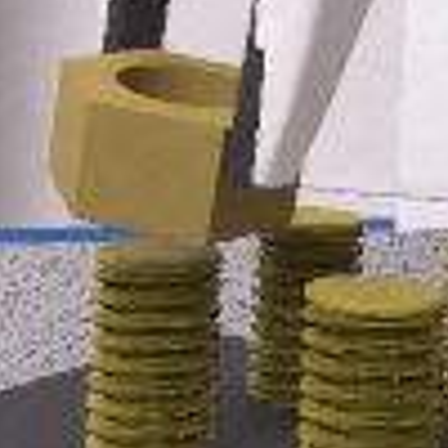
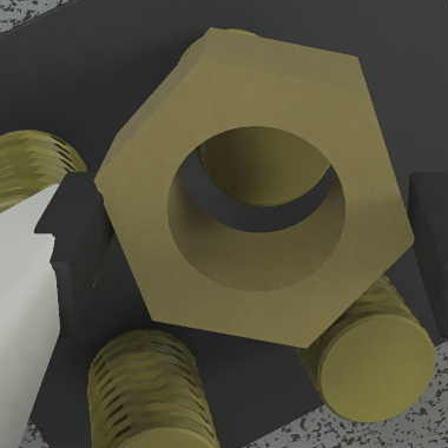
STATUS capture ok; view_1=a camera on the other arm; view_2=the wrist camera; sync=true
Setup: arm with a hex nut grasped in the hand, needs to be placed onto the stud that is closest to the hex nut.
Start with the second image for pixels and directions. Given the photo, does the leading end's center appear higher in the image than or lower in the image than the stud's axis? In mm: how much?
higher, 0.7 mm
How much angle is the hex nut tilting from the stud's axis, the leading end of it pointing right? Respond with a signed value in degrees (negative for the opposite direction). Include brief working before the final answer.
Leading end at (259, 161)
20 mm back along its center line: (256, 210)
If it were straight, that would be at (289, 208)
The difference has a component of 32.4 px left
At about 7.2 px/mm, that's 32.4 / 7.2 = 4.5 mm
Its tail end leans asin(4.5 / 20) = 13° that way, so its leading end points right
=> 13
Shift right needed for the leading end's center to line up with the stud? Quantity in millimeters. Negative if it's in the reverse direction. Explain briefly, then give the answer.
Leading end at (259, 161), stud at (270, 143)
Gap along the axis ≈ 10.1 mm
Pushed straight on, it lands at (246, 141)
Its miss has a component of 23.8 px left
Scale that way ≈ 5.96 px/mm
Offset = 23.8 / 5.96 = 4.0 mm
=> 4.0
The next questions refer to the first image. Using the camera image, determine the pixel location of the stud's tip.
(159, 249)
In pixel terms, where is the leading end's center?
(168, 196)
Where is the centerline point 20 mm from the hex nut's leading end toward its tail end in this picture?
(185, 87)
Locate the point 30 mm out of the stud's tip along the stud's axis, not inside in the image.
(166, 80)
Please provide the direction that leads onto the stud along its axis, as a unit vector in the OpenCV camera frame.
[-0.05, 1.00, 0.05]
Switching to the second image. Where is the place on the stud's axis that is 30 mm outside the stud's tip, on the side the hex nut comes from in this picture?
(317, 211)
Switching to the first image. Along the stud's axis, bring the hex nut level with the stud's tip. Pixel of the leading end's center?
(166, 254)
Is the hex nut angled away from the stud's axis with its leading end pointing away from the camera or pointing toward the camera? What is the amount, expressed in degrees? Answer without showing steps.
away, 12°
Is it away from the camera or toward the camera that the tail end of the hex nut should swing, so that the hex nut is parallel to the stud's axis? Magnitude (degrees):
away, 12°
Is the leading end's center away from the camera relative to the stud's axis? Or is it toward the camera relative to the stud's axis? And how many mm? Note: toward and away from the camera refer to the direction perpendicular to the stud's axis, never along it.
toward, 3.9 mm
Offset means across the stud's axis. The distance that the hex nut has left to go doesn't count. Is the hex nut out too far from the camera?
No
